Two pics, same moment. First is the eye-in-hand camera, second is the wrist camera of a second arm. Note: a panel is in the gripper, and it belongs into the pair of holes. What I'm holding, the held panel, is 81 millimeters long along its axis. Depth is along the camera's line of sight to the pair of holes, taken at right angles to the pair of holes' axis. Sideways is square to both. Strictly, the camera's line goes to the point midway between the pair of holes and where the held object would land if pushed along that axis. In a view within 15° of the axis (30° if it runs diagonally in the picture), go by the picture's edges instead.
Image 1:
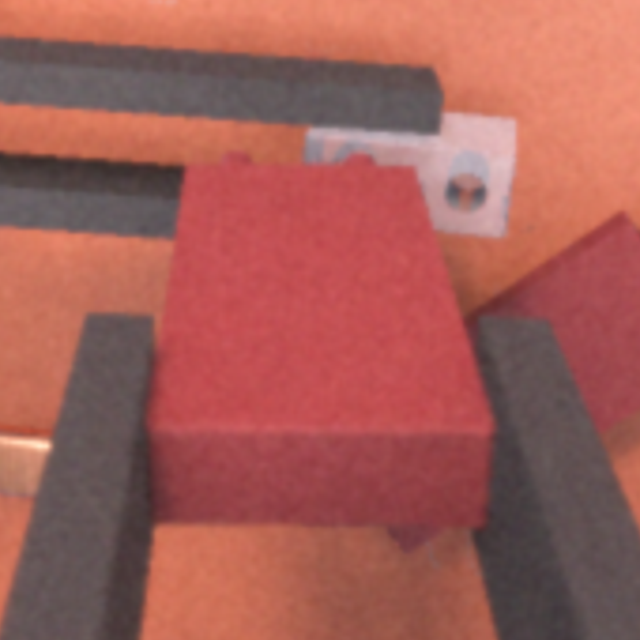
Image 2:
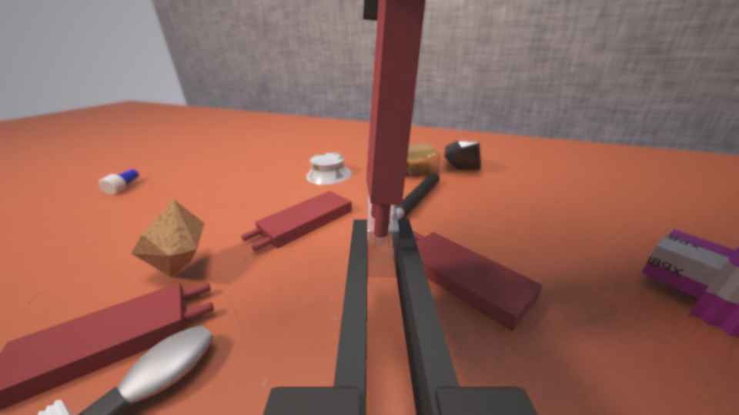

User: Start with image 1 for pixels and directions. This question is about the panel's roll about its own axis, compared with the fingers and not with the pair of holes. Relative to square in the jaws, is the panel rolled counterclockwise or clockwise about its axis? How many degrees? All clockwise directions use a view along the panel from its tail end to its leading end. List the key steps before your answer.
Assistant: Across its leading end, its midline runs from (219, 165) to (375, 167)
Square in the fingers, that would run from (219, 165) to (375, 167)
So it's rolled about 0°
Answer: 0°
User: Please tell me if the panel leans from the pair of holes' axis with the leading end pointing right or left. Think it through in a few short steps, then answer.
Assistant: Leading end at (297, 166)
50 mm back along its center line: (308, 322)
If it were straight, that would be at (223, 282)
The difference has a component of 93.5 px right
At about 9.72 px/mm, that's 93.5 / 9.72 = 9.6 mm
Its tail end leans asin(9.6 / 50) = 11° that way, so its leading end points left
Answer: Left
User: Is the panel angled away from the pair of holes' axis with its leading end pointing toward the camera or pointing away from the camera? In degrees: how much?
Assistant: 0°
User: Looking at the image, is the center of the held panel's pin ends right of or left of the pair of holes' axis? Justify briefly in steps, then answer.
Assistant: Leading end at (297, 166), pair of holes at (404, 186)
Gap along the axis ≈ 2.4 mm
Pushed straight in, it lands at (300, 162)
Its miss has a component of 104.6 px left
Scale that way ≈ 7.33 px/mm
Offset = 104.6 / 7.33 = 14.3 mm
Answer: Left
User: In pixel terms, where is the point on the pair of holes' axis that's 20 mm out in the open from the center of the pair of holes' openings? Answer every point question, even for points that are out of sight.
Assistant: (391, 227)
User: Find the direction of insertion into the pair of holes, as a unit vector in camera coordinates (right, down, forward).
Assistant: [0.18, -0.29, 0.94]
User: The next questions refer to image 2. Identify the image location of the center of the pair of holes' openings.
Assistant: (382, 210)
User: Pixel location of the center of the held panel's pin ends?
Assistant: (378, 225)
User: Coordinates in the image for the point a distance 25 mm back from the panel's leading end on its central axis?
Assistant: (384, 157)
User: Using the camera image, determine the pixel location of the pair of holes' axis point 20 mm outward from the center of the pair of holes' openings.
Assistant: (383, 165)
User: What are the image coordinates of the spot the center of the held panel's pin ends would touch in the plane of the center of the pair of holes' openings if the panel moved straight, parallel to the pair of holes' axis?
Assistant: (378, 231)
